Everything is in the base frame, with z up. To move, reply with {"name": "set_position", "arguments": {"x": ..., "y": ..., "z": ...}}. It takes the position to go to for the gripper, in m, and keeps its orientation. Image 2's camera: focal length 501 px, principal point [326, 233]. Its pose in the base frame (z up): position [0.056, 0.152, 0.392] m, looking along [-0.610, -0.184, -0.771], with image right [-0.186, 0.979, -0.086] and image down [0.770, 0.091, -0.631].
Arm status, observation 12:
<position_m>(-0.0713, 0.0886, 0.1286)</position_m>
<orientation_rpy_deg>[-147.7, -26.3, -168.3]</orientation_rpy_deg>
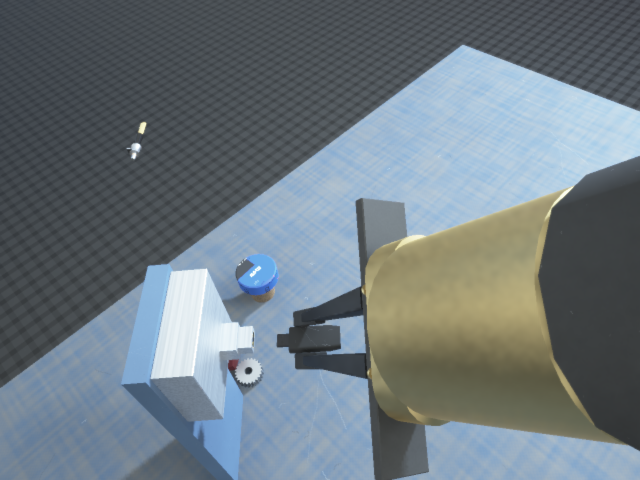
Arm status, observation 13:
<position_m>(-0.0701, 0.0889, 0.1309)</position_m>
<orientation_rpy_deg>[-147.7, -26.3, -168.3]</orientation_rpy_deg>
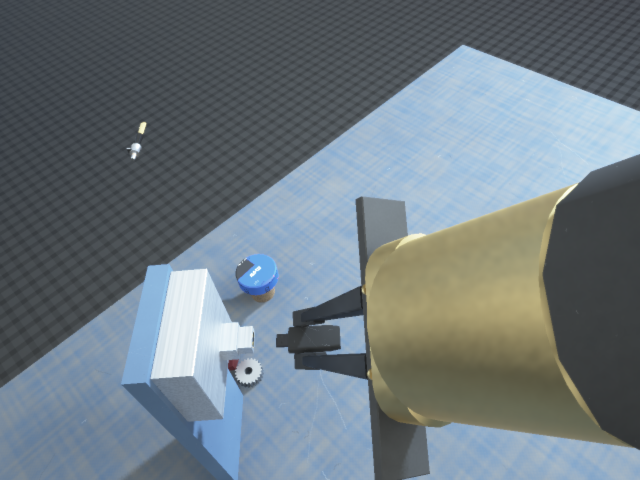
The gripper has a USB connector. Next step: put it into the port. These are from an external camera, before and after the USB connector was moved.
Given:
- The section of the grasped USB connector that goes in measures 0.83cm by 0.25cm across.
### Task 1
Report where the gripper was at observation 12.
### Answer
(-0.0713, 0.0886, 0.1286)

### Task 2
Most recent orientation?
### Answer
[-147.7, -26.3, -168.3]
